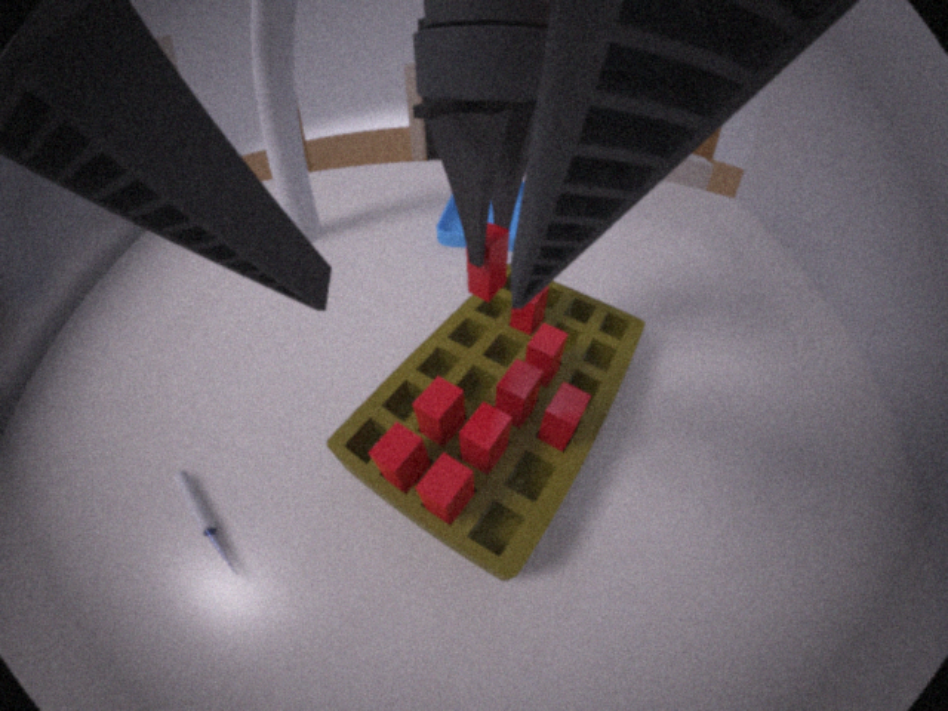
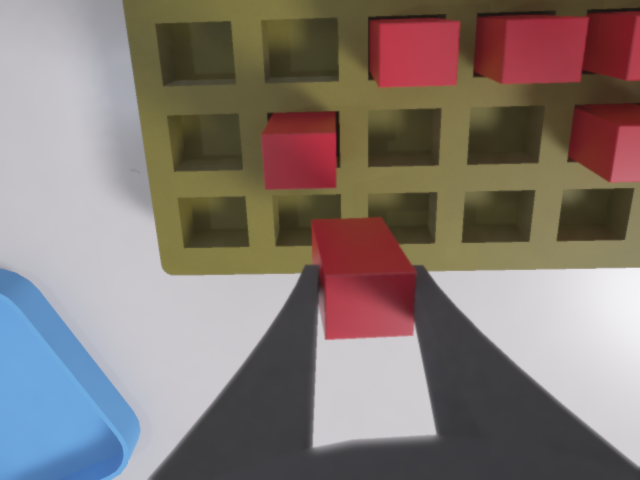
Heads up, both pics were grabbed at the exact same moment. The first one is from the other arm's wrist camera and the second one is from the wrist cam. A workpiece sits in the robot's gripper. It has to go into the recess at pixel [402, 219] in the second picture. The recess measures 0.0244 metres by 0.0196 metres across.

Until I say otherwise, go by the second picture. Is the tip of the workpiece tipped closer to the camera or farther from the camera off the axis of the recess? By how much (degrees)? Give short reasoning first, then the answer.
If it were straight, the workpiece would be seen about 23° from end-on
It's seen about 20° from end-on
Its tail end leans 23 - 20 = 3° closer to the camera, so its tip points farther from the camera
Answer: farther, 3°

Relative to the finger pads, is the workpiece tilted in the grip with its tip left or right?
left

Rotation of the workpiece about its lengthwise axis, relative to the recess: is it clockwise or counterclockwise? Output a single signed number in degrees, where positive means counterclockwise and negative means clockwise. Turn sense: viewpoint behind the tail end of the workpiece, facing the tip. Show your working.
Across its tip, its midline runs from (311, 245) to (380, 242)
Matched to the recess, that would run from (311, 245) to (380, 241)
So it's rolled about 1° clockwise
Answer: -1

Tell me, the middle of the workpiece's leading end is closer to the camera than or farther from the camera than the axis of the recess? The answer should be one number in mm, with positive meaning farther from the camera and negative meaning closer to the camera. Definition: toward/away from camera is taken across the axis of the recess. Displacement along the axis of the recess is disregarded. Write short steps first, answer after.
The second picture: tip at (346, 243), recess at (402, 219)
The first picture: tip at (487, 287), recess at (468, 332)
Let g be the gap along the axis, d the offset away from the second picture's camera, and s the offset to the right in the second picture
s ≈ -19.7 mm
In the second picture it looks 2.1 mm out along the axis: 0.36 g + 0.92 d + 0.12 s = 2.1
In the first picture it looks 30.0 mm out along the axis: 0.69 g + 0.32 d - 0.65 s = 30.0
Solving: g = 27.7 mm, d = -6.0 mm
Answer: -6.0

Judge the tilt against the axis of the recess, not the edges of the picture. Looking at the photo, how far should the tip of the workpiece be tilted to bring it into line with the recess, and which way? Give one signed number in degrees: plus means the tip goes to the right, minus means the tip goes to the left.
7°
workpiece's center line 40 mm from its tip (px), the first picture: (487, 241)
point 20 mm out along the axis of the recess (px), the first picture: (467, 311)
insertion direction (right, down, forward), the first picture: [0.01, 0.64, 0.77]
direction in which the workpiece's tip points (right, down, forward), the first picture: [0.02, 0.54, 0.84]
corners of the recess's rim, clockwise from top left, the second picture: (367, 193), (437, 192), (435, 243), (367, 244)
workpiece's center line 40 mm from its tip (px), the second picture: (366, 296)
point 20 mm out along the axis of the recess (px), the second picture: (408, 240)
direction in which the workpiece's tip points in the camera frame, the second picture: [-0.08, -0.31, 0.95]
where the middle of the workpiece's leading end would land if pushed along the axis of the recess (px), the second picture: (344, 213)
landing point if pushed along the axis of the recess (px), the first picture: (486, 317)

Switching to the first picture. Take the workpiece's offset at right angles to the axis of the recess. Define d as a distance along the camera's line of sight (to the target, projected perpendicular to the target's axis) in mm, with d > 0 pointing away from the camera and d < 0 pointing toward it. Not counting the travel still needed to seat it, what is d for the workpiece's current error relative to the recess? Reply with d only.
15.6

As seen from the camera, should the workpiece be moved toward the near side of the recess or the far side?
near
